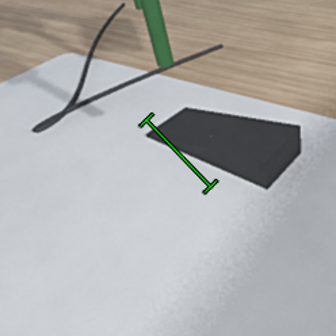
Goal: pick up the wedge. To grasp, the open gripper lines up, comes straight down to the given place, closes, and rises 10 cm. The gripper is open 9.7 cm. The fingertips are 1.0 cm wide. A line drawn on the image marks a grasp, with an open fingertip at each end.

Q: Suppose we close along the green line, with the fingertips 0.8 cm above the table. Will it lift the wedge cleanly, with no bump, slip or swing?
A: No.
